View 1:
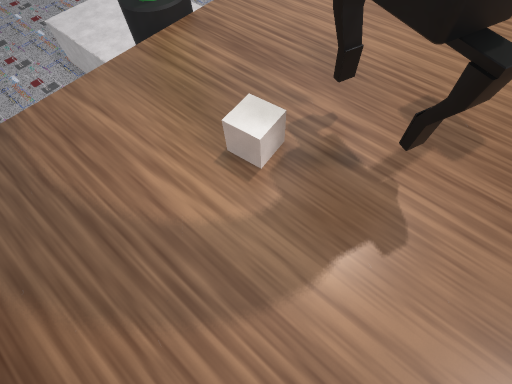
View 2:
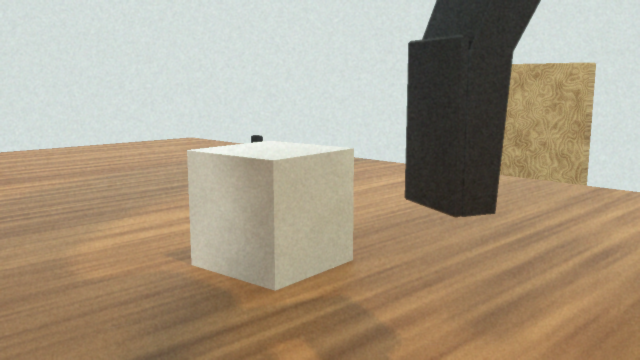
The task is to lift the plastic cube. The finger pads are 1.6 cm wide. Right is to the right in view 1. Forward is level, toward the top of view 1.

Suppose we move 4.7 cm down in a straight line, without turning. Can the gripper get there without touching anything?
No.
